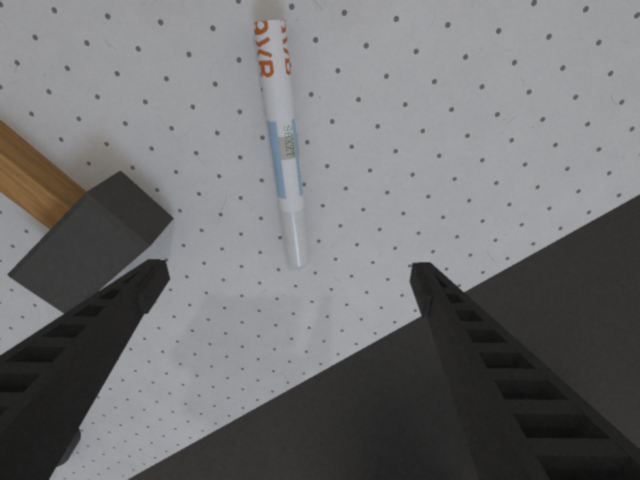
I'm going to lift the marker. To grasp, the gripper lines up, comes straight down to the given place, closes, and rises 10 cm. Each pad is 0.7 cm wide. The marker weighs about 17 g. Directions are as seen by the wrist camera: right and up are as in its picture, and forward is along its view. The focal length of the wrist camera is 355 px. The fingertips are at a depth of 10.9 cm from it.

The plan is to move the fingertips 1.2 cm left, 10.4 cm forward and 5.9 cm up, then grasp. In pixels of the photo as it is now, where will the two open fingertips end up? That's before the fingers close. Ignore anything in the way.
(222, 155) and (346, 156)

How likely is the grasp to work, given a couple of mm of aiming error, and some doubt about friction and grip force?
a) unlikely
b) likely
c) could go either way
b
